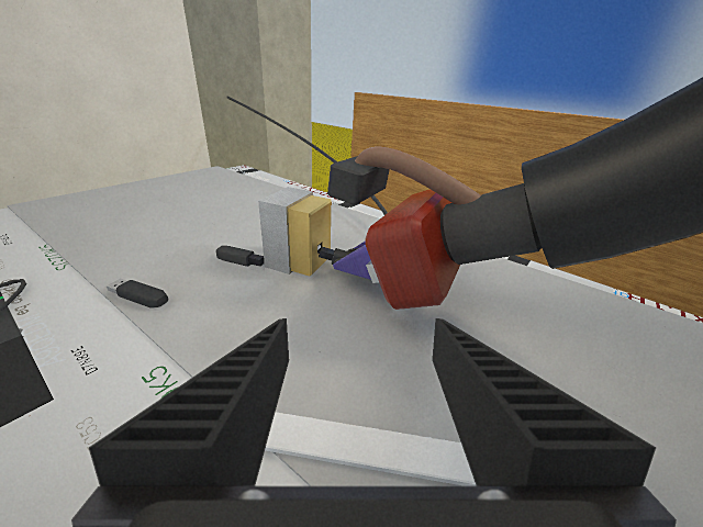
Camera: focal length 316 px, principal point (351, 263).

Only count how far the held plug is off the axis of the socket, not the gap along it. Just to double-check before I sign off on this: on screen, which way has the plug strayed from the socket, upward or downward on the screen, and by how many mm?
Downward, 3.3 mm
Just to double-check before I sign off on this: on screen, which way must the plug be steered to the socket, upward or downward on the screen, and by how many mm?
Upward, 3.3 mm
